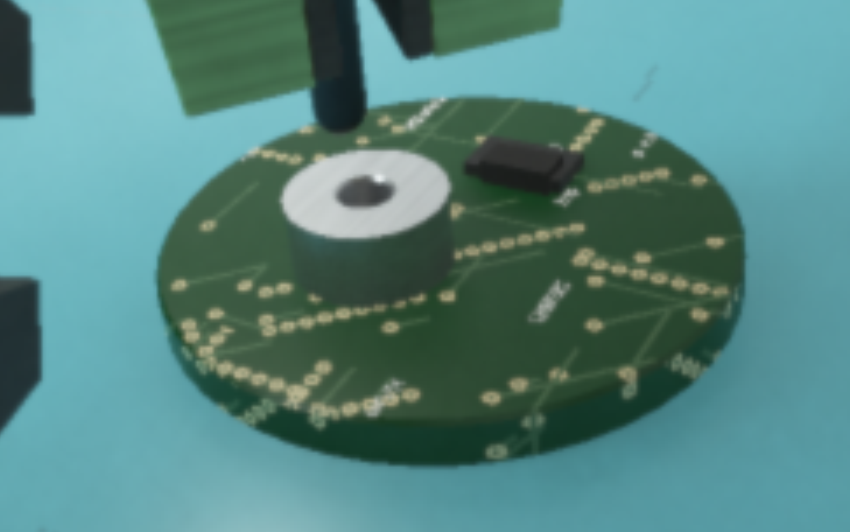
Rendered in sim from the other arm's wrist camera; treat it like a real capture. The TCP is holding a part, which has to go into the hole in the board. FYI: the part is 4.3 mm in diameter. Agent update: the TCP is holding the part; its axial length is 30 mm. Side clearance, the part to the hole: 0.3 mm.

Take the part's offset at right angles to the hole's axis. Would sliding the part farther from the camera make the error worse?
No
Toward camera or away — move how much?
7.6 mm away from the camera.
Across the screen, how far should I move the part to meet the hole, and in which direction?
1.2 mm to the right
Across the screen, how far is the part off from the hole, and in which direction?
1.2 mm to the left
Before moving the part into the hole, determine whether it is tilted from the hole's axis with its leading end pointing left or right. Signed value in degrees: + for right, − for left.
0
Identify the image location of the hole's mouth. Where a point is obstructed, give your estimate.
[364, 191]
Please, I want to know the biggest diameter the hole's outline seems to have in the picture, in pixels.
56 px
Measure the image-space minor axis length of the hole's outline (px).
29 px
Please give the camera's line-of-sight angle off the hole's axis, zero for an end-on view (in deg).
59 degrees
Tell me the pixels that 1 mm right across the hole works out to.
11.8
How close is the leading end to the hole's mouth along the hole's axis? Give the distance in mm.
10.5 mm
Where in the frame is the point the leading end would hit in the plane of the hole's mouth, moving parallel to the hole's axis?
[357, 242]
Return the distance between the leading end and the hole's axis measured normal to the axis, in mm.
7.7 mm
